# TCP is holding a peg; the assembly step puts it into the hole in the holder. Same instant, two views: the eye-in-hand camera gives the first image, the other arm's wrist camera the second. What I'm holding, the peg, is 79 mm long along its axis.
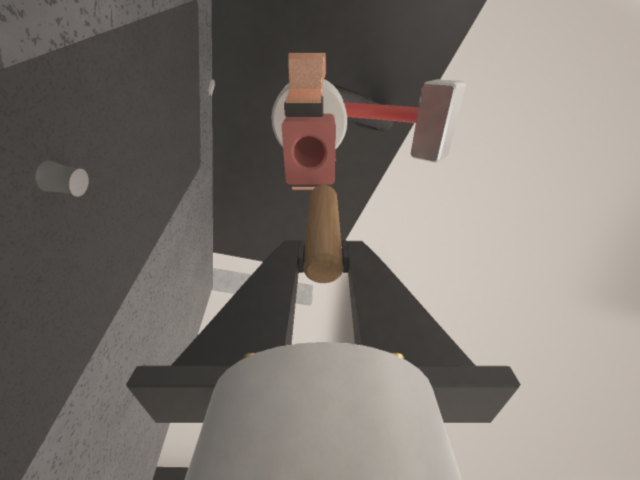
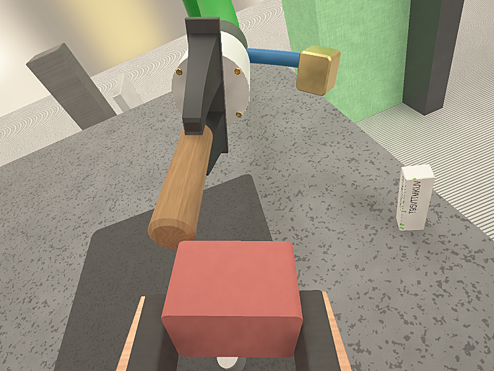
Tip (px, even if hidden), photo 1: (323, 196)
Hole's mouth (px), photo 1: (309, 153)
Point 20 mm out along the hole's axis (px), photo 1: (307, 163)
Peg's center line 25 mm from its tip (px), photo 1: (323, 214)
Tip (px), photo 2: (170, 237)
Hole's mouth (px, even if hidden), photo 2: (240, 267)
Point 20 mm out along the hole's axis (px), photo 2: (241, 228)
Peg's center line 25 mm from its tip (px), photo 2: (181, 194)
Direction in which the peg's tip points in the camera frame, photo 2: [-0.01, 0.66, -0.75]
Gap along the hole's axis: 7.5 mm
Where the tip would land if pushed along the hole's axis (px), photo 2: (166, 253)
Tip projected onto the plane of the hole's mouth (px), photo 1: (323, 191)

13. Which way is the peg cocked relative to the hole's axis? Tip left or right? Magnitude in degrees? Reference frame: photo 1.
0°

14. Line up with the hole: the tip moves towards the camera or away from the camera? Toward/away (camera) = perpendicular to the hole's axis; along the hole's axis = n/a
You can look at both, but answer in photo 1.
Towards

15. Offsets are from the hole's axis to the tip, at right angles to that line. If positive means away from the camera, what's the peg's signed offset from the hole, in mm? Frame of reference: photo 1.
+27.2 mm

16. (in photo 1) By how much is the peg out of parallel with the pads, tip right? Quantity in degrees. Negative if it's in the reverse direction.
0

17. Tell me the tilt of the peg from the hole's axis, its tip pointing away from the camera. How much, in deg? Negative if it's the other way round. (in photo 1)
0
